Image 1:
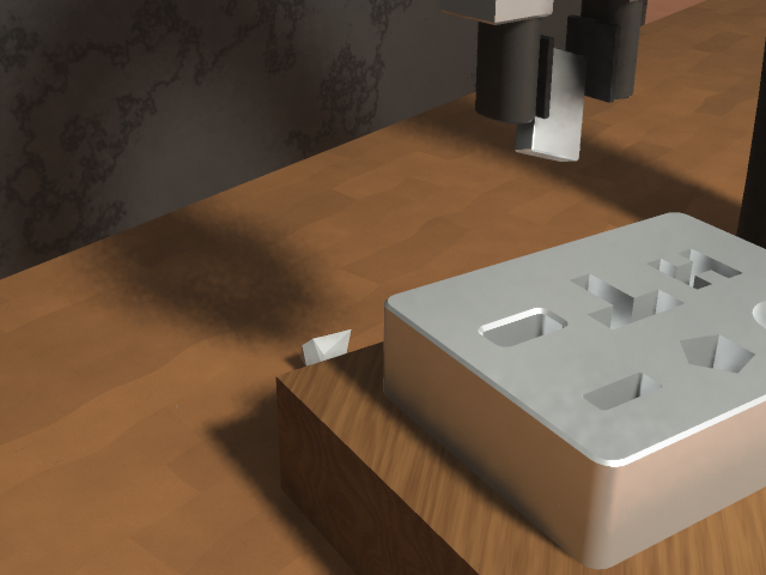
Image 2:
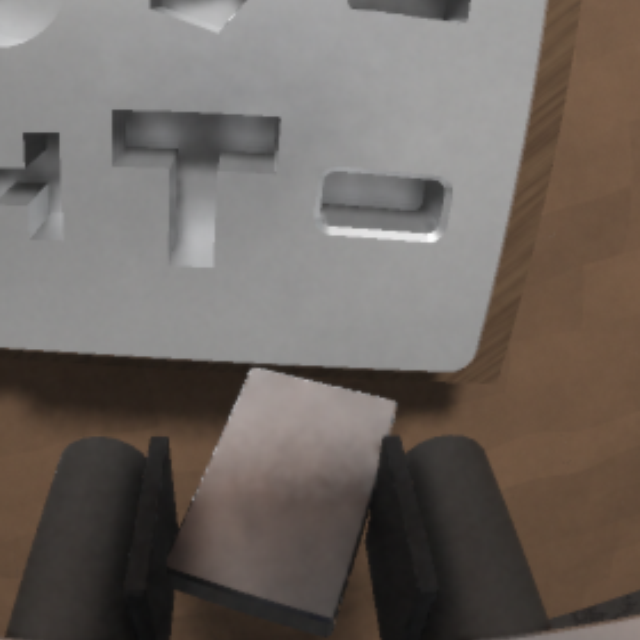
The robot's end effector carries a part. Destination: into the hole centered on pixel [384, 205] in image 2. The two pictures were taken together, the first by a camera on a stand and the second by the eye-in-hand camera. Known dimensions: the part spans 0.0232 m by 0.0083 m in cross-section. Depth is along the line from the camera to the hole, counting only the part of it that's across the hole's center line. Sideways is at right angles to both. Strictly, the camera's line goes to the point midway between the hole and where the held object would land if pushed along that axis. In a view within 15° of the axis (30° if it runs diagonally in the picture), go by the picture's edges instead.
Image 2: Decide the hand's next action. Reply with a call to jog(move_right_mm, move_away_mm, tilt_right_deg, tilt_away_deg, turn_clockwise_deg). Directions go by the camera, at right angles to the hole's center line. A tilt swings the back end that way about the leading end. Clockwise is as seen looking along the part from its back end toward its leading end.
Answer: jog(21.9, -5.8, 26, -11, 4)

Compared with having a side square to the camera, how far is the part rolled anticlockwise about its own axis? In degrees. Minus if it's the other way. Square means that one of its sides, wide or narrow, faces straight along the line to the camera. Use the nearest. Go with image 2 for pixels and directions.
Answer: +9

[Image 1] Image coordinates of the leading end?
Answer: (546, 156)

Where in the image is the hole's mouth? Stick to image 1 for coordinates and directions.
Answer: (523, 326)

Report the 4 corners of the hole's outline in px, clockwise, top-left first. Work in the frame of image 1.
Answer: (478, 329), (541, 308), (566, 324), (503, 346)

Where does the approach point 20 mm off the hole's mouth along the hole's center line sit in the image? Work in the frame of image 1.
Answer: (527, 274)

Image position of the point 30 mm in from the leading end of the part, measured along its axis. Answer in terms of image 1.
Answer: (554, 67)

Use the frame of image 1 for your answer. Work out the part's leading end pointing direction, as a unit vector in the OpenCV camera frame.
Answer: [-0.09, 1.00, 0.00]

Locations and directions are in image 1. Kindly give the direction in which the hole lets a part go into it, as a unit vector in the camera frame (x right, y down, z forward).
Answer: [-0.01, 0.89, 0.46]

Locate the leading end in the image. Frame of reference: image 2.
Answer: (323, 397)

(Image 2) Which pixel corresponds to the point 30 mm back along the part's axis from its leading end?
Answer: (260, 570)

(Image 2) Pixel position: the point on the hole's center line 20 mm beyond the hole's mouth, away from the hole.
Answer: (403, 238)

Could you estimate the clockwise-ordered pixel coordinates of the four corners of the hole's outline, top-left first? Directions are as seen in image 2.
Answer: (325, 172), (448, 183), (438, 237), (319, 227)

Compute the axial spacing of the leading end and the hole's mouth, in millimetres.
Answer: 53.4 mm

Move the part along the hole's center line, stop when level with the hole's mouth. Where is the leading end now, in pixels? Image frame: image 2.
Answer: (300, 259)

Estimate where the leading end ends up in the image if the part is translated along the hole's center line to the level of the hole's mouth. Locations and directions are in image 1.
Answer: (534, 297)

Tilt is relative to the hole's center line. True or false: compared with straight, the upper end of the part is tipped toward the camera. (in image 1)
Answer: False

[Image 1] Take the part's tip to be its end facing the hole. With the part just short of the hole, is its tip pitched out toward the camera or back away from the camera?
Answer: Out toward the camera

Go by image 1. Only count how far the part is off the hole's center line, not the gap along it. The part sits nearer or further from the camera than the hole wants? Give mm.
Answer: Further, 22.5 mm.

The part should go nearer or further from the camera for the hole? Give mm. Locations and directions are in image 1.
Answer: Nearer, 22.5 mm.
